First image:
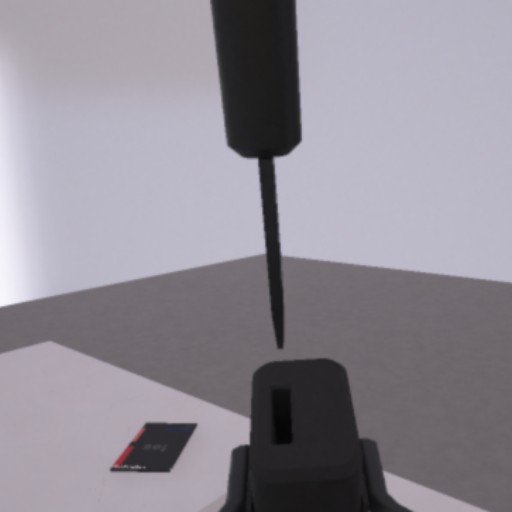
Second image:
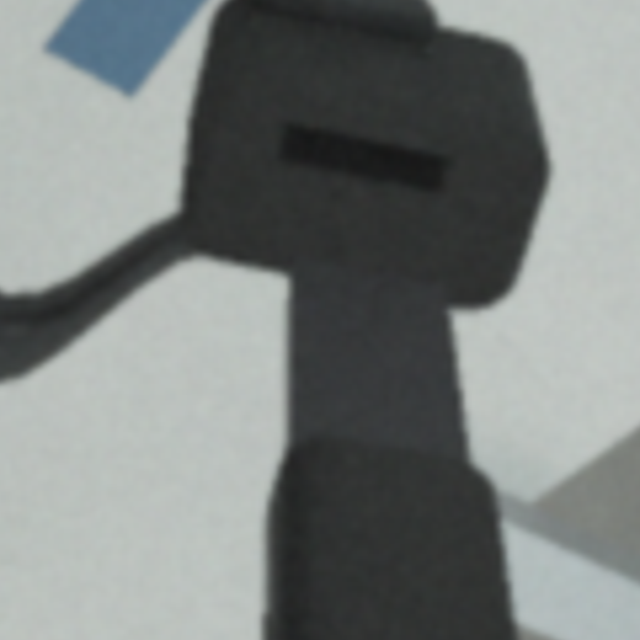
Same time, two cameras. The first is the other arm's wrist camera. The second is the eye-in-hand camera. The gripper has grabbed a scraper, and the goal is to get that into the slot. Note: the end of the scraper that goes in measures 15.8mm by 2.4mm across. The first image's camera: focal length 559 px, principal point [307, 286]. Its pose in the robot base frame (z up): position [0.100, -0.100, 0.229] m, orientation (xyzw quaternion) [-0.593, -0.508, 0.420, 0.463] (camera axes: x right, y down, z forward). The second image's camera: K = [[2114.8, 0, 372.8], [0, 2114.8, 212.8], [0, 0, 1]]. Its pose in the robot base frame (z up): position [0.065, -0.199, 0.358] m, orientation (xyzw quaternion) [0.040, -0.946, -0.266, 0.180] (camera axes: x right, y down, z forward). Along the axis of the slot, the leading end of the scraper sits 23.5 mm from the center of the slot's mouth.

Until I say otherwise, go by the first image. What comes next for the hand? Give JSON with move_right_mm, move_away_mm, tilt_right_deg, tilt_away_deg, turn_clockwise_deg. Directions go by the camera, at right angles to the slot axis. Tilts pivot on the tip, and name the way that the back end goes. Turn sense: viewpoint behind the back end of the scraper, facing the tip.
{"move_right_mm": -1.1, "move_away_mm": 0.0, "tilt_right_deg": 0, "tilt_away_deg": 0, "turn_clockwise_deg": 0}
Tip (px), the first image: [280, 326]
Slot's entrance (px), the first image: [281, 412]
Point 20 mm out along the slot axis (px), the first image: [275, 341]
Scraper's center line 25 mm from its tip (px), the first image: [271, 214]
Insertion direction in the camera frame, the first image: [0.03, 0.86, 0.51]
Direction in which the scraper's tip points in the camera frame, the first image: [0.04, 0.86, 0.51]
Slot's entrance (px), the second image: [363, 161]
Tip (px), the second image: [367, 275]
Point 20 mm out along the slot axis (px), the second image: [368, 249]
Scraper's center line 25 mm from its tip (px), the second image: [375, 412]
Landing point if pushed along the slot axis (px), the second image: [361, 169]
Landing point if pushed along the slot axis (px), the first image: [286, 412]
